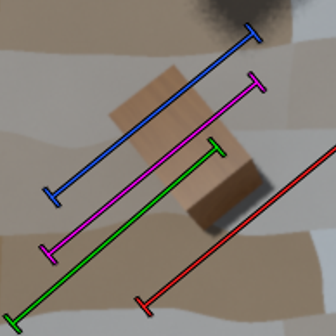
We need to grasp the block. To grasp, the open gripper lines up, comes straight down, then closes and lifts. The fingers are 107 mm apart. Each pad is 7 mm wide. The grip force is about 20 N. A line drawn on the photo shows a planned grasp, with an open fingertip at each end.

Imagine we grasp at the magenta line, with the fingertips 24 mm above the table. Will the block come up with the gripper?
Yes.
